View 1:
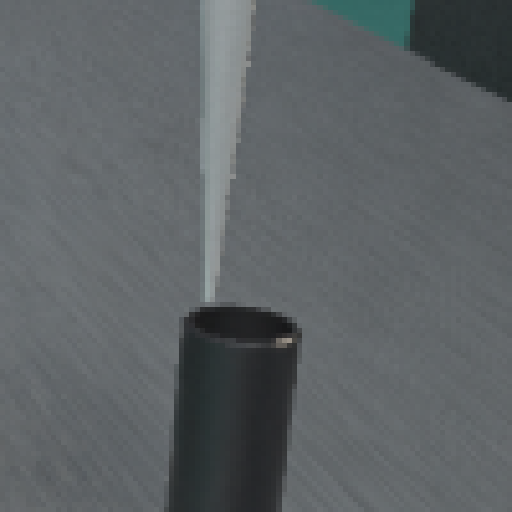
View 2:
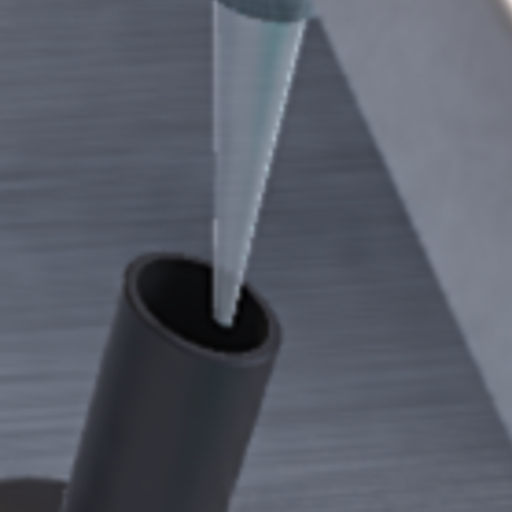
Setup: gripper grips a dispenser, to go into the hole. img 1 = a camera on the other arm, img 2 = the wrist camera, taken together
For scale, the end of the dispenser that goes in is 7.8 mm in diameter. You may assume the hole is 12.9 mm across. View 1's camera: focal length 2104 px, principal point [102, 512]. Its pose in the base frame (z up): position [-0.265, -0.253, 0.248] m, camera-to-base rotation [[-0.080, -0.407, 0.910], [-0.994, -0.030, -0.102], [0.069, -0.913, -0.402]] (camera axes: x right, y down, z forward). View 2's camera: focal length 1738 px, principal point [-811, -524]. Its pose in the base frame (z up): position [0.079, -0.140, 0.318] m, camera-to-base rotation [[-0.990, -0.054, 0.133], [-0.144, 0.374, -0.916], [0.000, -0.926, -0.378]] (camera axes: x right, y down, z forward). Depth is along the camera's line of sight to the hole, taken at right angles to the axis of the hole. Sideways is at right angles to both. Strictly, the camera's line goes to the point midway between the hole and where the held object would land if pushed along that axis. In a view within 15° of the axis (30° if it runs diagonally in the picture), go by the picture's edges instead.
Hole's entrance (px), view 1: [241, 323]
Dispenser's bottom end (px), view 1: [208, 301]
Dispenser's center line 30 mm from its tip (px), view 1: [223, 61]
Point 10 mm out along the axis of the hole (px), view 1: [249, 248]
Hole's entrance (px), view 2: [201, 304]
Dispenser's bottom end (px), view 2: [222, 318]
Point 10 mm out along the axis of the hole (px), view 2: [222, 234]
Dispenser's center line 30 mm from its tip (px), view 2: [249, 95]
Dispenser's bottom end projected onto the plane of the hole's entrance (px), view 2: [216, 338]
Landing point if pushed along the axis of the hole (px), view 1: [206, 322]
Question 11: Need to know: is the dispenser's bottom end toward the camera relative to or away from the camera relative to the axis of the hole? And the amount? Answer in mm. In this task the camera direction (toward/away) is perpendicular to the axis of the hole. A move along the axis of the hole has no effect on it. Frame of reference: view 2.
Toward, 4 mm
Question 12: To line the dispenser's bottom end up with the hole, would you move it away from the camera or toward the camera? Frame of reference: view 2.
Away
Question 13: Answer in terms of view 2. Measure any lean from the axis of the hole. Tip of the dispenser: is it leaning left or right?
Right.
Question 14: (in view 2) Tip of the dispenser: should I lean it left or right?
Left.
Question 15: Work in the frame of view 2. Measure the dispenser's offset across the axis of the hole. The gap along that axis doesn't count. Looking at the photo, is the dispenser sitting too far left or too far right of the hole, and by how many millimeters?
Too far right, 2 mm
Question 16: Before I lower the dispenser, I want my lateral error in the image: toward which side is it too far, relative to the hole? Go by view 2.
The right.
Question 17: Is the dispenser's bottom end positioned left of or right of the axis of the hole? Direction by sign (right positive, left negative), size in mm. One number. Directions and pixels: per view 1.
-4
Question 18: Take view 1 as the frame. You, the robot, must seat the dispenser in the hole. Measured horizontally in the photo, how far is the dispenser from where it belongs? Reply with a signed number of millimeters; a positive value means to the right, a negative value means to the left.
-4 mm
